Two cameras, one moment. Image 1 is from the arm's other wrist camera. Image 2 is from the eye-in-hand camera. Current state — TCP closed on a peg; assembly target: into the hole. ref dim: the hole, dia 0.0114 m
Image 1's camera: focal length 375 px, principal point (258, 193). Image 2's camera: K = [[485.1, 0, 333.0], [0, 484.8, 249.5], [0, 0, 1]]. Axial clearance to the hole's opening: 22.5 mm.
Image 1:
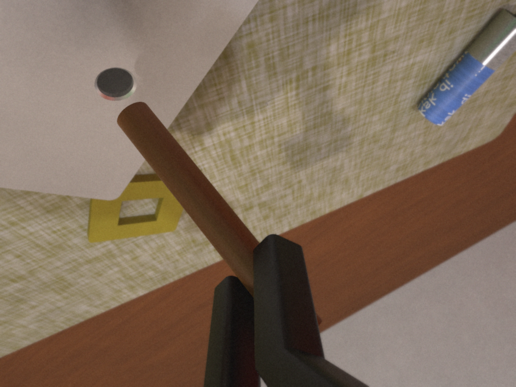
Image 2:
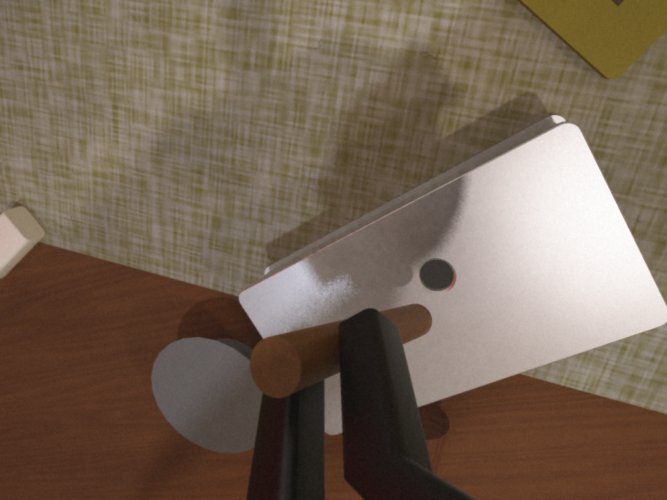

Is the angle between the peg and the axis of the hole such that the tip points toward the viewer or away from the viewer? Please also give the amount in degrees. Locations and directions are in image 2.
away, 18 deg
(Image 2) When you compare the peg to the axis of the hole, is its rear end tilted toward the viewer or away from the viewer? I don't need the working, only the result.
toward
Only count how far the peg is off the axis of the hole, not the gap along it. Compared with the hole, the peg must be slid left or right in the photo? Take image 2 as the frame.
Right
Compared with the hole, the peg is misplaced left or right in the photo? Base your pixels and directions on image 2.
Left
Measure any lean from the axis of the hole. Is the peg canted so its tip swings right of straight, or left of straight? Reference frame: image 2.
Right
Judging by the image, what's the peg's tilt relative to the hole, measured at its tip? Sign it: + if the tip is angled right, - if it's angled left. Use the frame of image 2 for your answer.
15°
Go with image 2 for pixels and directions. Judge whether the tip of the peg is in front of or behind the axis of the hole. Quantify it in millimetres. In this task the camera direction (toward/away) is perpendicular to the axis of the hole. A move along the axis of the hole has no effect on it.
behind, 5.8 mm
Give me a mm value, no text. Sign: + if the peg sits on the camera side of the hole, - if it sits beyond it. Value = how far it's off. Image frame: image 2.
-5.8
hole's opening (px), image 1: (116, 84)
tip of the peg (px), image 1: (132, 114)
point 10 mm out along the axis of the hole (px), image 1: (122, 104)
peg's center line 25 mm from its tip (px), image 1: (185, 181)
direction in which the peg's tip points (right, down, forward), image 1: [-0.63, -0.75, 0.19]
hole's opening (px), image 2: (436, 276)
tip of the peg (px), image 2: (415, 320)
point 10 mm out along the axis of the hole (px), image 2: (433, 288)
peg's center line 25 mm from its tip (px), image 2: (385, 330)
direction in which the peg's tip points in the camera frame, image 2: [0.45, 0.03, 0.89]
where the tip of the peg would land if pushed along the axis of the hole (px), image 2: (423, 289)
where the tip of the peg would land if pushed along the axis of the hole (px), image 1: (117, 67)
